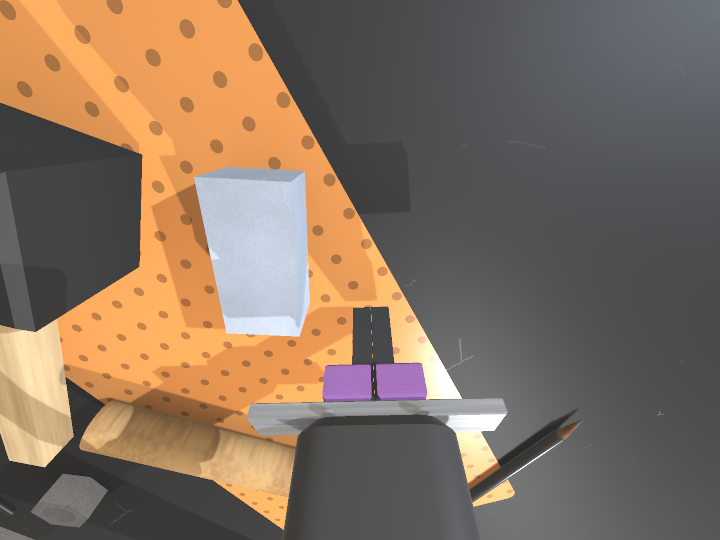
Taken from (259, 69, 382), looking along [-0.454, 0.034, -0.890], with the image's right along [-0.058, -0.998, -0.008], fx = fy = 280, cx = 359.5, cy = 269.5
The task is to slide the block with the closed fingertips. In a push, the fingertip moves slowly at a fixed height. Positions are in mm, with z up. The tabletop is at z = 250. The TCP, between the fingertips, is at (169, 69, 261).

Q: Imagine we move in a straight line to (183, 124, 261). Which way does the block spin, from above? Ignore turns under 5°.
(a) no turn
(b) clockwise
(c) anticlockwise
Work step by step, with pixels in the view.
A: The push goes from (371, 317) to (264, 299).
In the view, it goes mostly left.
The center of mass is at (264, 254).
The push's line passes below the center of mass.
Pushing left, below the center of mass, turns it clockwise.
Answer: b

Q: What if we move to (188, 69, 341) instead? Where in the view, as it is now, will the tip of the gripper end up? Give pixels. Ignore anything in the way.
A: (376, 449)
